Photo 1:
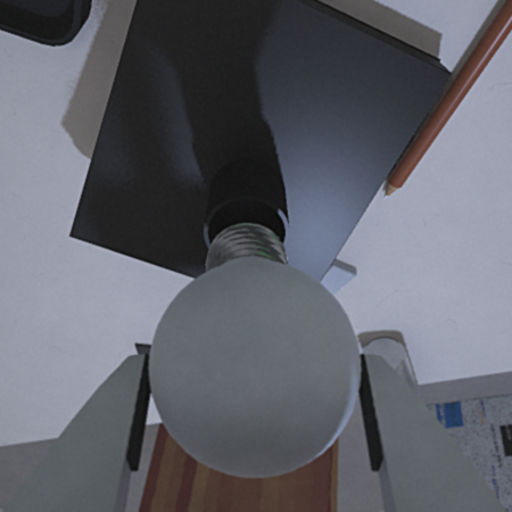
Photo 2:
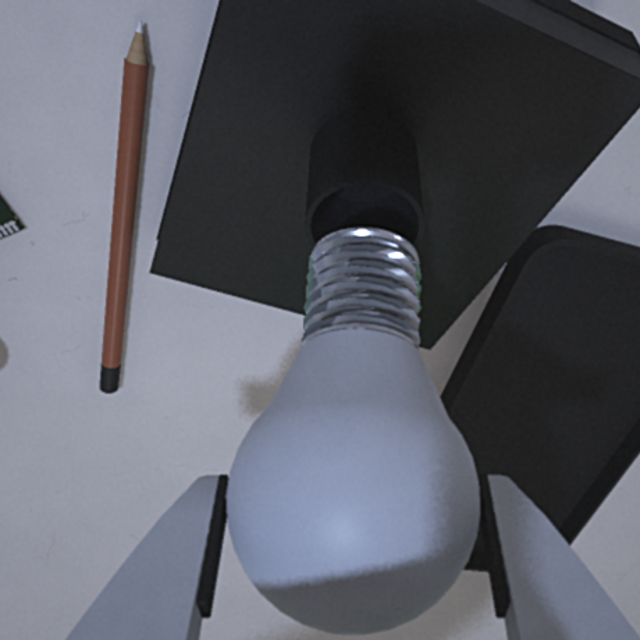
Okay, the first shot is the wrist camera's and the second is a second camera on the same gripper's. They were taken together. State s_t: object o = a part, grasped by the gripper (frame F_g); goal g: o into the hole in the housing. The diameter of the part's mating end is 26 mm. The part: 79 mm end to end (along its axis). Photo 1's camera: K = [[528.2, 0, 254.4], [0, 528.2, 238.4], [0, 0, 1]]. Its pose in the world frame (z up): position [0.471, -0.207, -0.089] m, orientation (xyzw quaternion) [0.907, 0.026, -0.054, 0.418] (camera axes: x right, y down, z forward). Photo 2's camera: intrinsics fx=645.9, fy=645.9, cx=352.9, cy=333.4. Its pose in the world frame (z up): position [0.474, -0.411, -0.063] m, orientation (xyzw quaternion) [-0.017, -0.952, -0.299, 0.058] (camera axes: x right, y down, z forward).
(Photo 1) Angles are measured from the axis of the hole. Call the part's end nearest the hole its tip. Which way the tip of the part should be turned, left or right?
It should be turned to the right.
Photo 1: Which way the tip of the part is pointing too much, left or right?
It points too much to the left.
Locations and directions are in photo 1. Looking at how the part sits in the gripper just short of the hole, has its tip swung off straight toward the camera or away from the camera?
Its tip has swung 10° away from the camera.
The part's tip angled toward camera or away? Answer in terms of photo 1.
away
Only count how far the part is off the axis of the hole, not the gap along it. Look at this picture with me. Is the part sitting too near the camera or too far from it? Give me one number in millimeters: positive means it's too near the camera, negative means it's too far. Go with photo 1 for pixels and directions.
-1.4 mm
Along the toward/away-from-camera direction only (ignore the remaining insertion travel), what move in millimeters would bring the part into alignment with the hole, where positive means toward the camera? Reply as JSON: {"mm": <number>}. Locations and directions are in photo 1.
{"mm": 1.4}
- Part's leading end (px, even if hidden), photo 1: (246, 257)
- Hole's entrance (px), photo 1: (246, 233)
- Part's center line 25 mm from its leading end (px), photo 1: (249, 296)
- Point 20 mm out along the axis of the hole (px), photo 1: (245, 268)
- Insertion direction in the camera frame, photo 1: [0.00, -0.55, 0.84]
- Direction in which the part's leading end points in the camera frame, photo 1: [-0.05, -0.40, 0.91]
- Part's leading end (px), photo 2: (364, 259)
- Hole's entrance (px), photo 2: (364, 228)
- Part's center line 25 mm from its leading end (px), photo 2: (360, 355)
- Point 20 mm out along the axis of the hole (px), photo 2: (365, 288)
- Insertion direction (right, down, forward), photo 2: [0.00, -0.78, 0.63]
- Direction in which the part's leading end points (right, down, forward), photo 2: [0.05, -0.87, 0.49]
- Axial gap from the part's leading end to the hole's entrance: 12.3 mm
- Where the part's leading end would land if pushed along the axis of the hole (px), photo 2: (364, 223)
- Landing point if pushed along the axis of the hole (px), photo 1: (247, 237)
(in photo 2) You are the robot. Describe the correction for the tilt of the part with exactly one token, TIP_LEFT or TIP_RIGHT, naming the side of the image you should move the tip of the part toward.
TIP_LEFT
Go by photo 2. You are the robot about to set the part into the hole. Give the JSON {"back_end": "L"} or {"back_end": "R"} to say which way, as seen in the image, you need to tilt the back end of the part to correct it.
{"back_end": "R"}
